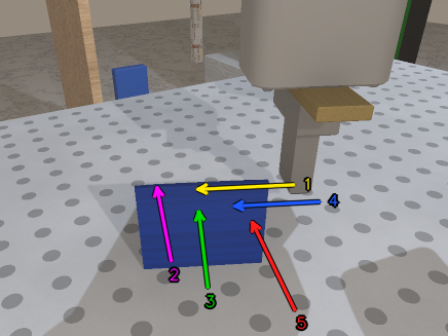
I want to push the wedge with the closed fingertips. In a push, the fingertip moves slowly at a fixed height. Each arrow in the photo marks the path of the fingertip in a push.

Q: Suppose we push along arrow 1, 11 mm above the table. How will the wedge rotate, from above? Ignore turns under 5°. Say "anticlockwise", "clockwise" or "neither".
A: anticlockwise
